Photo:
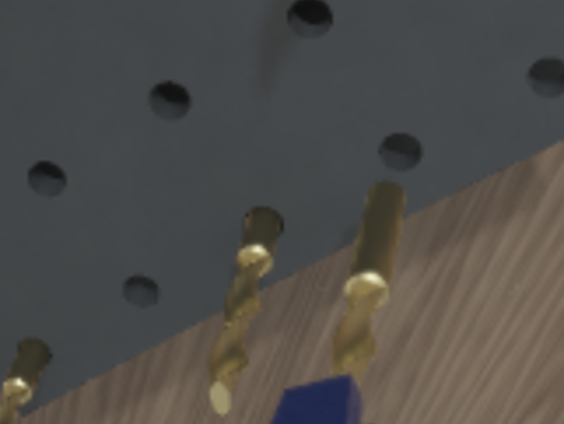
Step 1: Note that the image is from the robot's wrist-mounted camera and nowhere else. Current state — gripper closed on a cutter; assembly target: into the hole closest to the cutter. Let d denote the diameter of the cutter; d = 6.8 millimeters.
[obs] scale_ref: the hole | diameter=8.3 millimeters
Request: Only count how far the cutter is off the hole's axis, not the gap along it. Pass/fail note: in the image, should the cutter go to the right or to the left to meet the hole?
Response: To the right

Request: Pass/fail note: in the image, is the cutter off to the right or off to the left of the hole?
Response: Off to the left

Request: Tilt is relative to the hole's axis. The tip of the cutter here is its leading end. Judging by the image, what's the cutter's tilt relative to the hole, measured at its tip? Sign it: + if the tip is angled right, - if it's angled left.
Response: 3.4°

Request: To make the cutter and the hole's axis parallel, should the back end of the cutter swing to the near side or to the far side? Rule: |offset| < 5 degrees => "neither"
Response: neither

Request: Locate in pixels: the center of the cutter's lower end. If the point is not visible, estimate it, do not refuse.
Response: (387, 196)

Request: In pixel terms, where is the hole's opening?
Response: (400, 152)

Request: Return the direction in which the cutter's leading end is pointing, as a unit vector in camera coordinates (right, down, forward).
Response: [0.10, -0.63, 0.77]

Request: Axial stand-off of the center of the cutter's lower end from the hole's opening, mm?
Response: 18.8 mm

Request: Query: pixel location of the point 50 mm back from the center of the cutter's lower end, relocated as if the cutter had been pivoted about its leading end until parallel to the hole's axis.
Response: (373, 366)

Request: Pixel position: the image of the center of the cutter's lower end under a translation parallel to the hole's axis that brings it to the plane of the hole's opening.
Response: (390, 149)
